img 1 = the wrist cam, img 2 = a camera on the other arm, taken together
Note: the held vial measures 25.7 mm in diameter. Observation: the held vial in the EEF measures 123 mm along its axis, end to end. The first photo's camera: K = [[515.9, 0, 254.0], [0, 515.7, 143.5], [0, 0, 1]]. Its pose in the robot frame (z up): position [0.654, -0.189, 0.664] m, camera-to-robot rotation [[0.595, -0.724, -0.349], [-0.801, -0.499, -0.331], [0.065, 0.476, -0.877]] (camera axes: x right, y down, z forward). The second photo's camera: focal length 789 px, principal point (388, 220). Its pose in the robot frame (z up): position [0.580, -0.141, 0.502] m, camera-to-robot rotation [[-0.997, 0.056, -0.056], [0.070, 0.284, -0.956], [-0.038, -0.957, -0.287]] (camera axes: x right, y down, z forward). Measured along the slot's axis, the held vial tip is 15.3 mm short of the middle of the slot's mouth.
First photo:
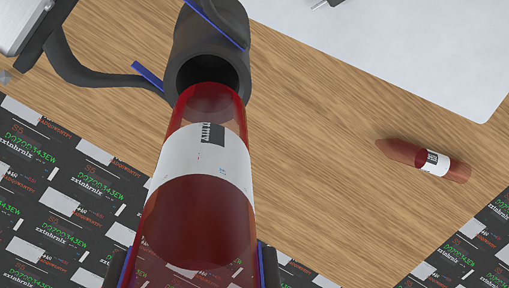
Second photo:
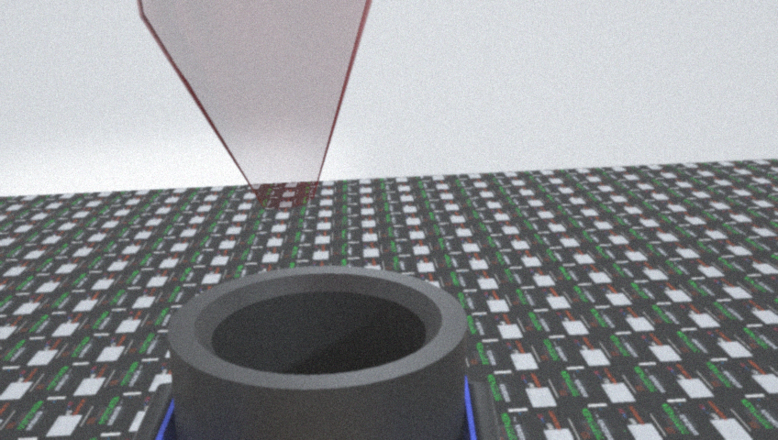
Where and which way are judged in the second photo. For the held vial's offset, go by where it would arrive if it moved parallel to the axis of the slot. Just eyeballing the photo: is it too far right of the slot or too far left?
It's too far left.
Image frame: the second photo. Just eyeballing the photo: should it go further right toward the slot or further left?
It should go further right.
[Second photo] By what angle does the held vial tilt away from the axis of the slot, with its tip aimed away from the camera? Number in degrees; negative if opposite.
+3
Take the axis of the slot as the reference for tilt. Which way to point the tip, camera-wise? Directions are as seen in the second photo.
Toward the camera.
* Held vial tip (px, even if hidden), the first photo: (211, 96)
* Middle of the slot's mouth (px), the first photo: (207, 86)
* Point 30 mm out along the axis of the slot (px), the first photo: (204, 119)
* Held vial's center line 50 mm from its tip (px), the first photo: (206, 148)
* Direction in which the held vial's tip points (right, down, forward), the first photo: [-0.04, -0.40, 0.92]
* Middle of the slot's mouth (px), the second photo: (319, 316)
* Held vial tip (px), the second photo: (287, 199)
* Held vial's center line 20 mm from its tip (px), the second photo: (263, 31)
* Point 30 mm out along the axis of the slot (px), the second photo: (313, 76)
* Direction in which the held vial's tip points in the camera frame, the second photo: [0.09, 0.93, 0.35]
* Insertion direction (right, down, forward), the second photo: [0.00, 0.96, 0.29]
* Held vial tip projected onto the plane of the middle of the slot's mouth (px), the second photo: (292, 316)
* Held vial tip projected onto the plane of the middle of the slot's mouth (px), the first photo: (213, 80)
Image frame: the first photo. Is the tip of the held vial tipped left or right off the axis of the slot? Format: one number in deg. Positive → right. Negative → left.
+1
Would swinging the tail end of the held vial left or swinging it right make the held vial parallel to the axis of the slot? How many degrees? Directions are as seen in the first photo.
Right, 1°
